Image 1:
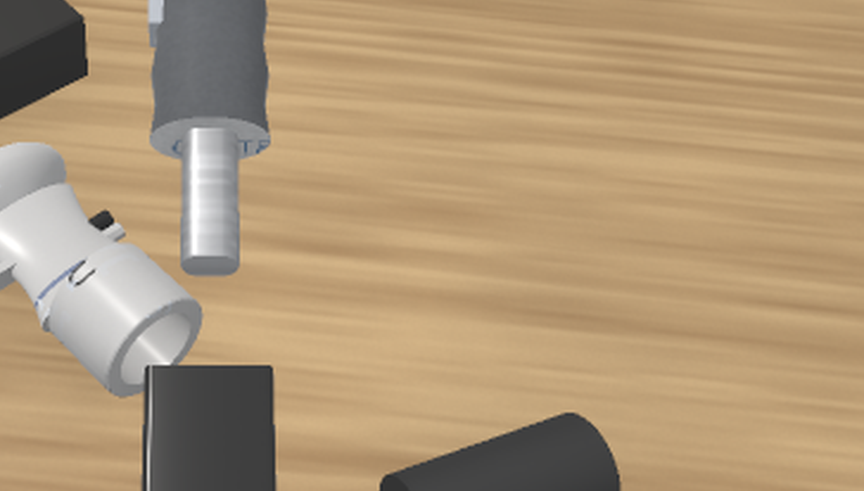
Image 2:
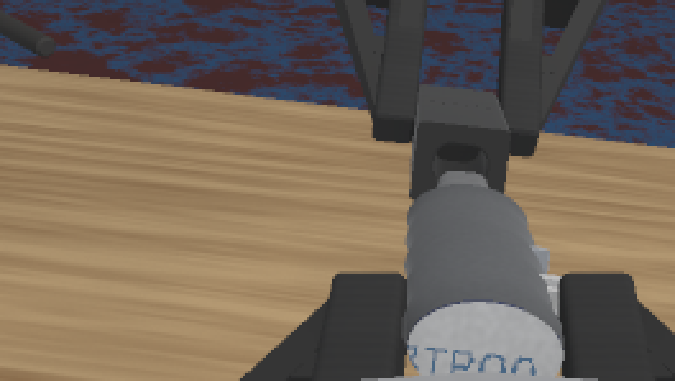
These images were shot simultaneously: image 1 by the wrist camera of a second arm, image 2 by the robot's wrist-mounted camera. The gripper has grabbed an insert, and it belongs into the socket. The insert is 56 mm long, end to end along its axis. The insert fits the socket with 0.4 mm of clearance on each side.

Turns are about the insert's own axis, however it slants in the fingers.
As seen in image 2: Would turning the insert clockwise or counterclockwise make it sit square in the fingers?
counterclockwise
